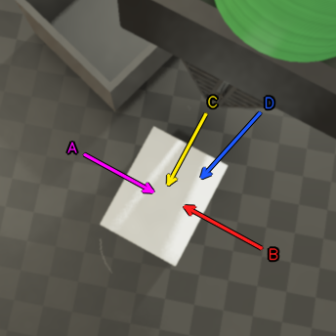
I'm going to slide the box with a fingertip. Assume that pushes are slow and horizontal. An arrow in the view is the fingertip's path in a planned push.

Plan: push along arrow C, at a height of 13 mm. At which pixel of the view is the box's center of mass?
(163, 195)

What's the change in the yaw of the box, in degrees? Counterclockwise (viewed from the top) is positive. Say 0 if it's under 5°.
0
